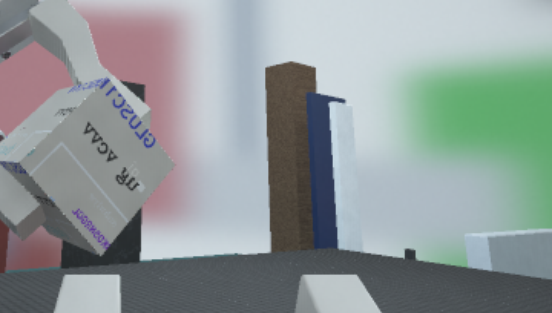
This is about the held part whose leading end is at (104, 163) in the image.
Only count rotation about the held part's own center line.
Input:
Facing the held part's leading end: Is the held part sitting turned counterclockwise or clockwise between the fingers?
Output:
counterclockwise

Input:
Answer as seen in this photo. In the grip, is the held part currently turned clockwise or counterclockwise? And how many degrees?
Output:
5.2 degrees counterclockwise

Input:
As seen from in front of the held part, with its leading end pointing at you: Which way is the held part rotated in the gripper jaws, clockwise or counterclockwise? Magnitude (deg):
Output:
5.2 degrees counterclockwise
